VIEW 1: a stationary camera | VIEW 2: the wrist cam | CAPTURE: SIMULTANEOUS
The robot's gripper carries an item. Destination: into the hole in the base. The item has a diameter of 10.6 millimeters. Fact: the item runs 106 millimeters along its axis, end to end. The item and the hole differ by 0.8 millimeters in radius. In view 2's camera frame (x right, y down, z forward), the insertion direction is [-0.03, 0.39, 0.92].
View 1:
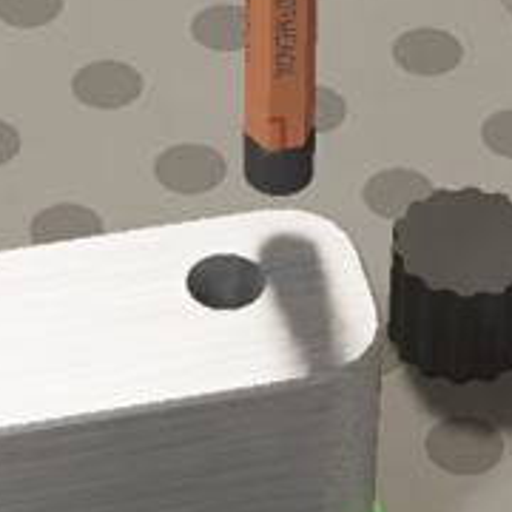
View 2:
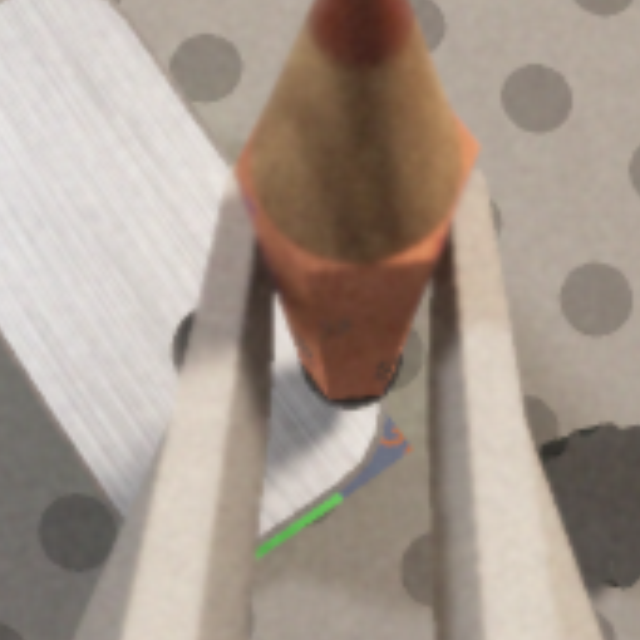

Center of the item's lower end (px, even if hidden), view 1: (278, 175)
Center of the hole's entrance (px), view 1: (225, 282)
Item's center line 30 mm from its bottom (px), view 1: (280, 32)
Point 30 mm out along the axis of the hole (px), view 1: (226, 137)
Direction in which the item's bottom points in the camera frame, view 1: [0.03, 0.66, 0.75]
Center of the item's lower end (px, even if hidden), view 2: (350, 362)
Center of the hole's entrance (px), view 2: (223, 350)
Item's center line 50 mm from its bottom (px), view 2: (353, 290)
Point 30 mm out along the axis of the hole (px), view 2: (205, 311)
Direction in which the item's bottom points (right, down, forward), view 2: [0.01, 0.39, 0.92]
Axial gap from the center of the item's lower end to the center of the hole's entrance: 10.1 mm
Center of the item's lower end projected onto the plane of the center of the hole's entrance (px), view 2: (346, 372)
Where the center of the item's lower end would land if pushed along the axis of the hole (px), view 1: (277, 222)
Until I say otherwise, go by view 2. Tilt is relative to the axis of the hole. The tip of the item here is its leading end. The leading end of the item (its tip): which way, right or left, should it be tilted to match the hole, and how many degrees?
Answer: Left, 2°
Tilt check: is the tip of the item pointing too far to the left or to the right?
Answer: right
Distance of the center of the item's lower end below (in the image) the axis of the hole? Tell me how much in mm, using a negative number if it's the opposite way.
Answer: 2.4
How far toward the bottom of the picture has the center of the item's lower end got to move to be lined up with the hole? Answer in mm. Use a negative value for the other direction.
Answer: -2.4
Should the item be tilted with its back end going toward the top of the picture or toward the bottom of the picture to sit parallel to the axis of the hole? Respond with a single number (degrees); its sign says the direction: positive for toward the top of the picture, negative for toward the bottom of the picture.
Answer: 1
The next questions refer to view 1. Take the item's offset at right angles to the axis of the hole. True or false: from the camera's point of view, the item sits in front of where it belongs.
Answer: False
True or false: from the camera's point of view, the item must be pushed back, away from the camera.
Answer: False
